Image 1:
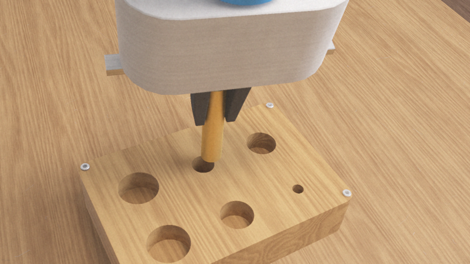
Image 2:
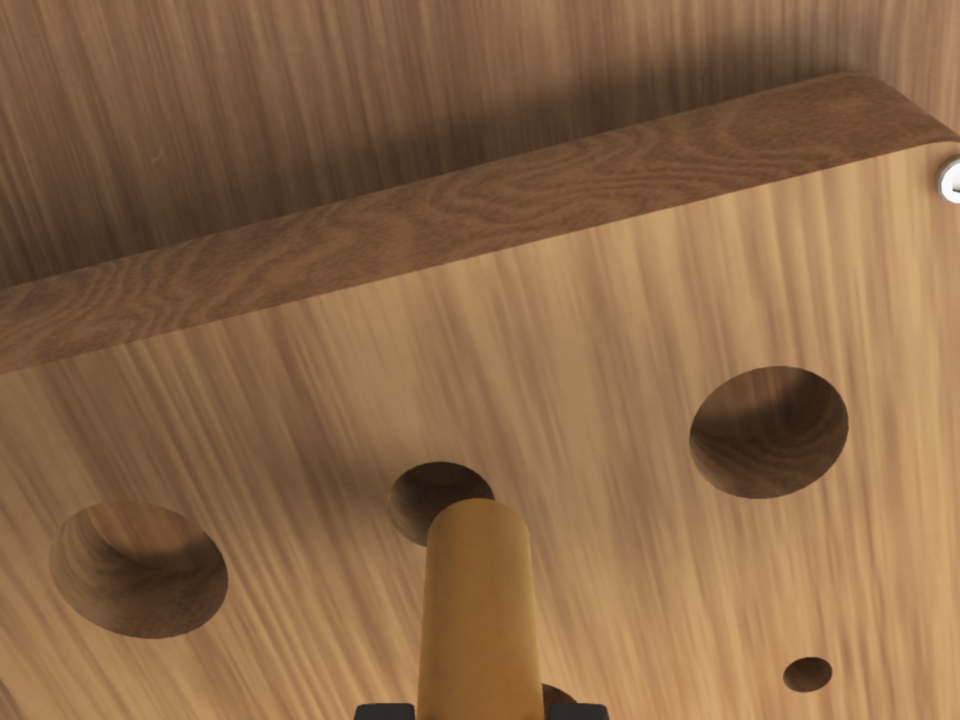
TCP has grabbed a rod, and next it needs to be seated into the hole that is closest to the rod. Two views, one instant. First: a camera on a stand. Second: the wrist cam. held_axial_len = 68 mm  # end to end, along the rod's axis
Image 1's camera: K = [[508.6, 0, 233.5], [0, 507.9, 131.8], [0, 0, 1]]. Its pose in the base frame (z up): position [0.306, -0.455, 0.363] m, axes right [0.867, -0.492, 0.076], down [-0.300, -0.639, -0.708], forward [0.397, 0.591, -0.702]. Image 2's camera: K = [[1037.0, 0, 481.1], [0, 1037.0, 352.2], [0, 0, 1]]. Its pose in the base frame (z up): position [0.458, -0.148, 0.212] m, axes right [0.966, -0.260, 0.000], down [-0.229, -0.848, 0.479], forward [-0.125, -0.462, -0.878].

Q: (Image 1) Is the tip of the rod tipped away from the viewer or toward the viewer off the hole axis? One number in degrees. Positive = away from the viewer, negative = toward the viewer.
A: -2
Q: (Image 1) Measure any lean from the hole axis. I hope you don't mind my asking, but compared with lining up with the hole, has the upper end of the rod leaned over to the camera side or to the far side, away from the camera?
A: Far side
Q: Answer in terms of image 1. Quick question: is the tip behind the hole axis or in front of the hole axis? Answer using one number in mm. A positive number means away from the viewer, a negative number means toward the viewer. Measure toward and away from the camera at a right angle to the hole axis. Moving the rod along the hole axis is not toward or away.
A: 1.6
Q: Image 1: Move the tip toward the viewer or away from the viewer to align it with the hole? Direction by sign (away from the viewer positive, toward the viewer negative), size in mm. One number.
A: -1.6
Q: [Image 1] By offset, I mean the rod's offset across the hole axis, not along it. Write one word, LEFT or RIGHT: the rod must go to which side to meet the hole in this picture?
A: LEFT
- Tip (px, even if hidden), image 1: (211, 157)
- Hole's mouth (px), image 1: (203, 164)
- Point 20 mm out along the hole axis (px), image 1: (204, 145)
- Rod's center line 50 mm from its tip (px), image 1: (214, 103)
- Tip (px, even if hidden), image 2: (478, 532)
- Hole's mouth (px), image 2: (441, 506)
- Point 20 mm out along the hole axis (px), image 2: (436, 596)
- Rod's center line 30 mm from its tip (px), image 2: (479, 680)
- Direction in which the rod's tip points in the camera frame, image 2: [-0.01, -0.44, 0.90]
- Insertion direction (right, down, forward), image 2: [0.00, -0.48, 0.88]
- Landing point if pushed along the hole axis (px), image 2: (478, 505)
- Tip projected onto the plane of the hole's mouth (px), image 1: (210, 163)
